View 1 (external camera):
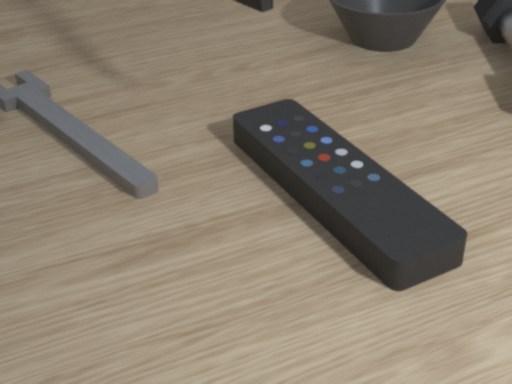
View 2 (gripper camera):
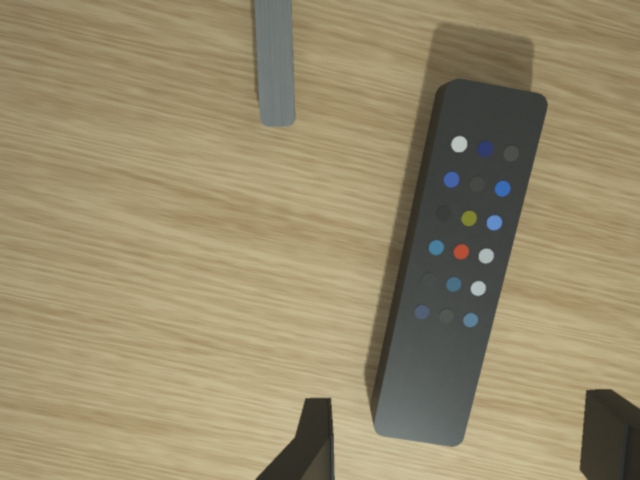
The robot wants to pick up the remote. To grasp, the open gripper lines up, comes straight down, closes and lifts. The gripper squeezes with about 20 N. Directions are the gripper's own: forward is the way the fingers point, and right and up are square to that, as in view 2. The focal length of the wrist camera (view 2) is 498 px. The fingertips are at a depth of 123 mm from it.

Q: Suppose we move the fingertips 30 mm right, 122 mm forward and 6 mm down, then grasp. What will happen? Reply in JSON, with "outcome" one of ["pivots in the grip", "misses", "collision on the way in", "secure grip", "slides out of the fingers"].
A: {"outcome": "secure grip"}

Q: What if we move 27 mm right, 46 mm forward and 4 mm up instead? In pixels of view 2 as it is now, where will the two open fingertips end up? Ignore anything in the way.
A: (408, 344) and (591, 338)
